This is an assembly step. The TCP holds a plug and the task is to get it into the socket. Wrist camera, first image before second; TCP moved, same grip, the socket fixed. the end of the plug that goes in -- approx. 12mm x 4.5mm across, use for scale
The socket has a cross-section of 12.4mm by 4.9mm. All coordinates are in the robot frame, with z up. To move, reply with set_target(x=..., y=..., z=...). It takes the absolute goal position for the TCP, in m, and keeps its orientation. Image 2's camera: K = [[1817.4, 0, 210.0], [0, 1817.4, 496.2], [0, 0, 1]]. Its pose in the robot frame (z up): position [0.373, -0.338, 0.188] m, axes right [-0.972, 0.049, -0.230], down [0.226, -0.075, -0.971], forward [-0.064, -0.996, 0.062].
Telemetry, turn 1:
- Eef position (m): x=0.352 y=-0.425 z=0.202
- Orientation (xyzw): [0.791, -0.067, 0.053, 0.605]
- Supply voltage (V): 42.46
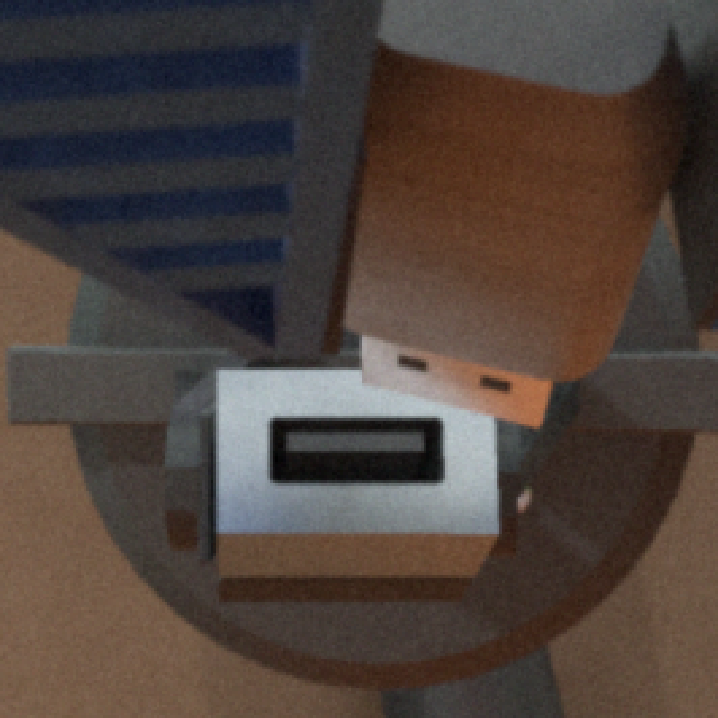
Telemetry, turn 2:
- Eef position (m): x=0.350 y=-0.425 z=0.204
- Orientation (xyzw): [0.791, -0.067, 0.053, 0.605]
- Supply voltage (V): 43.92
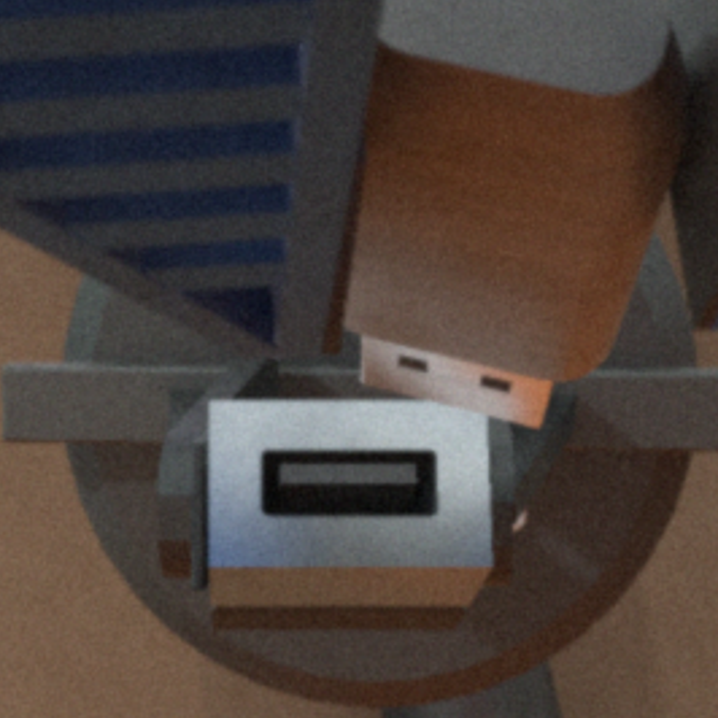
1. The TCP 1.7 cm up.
set_target(x=0.350, y=-0.425, z=0.221)
